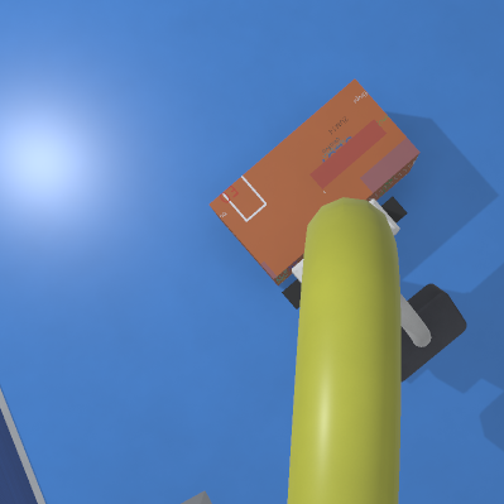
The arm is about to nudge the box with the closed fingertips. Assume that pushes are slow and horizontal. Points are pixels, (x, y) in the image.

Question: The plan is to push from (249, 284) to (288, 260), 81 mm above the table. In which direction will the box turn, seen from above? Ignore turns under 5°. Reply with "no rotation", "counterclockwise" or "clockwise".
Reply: counterclockwise
